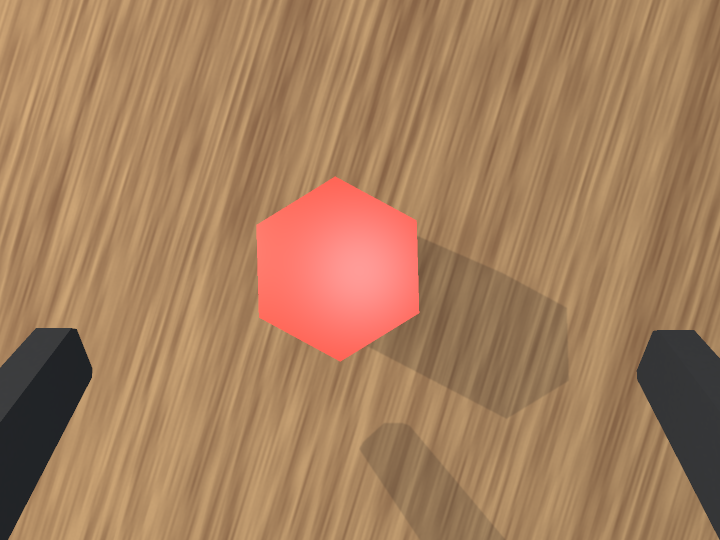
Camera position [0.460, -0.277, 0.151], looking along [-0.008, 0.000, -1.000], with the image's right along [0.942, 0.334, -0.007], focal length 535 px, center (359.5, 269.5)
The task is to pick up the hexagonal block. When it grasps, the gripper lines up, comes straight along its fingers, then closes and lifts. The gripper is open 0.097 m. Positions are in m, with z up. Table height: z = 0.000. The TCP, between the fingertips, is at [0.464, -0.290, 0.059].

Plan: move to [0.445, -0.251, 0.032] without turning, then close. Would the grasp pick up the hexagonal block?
No.

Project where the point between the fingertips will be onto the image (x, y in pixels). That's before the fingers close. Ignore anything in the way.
[338, 139]

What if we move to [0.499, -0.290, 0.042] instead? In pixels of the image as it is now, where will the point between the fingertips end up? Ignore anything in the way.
[524, 395]

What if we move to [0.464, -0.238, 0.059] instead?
[462, 71]

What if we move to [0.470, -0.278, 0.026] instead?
[401, 292]
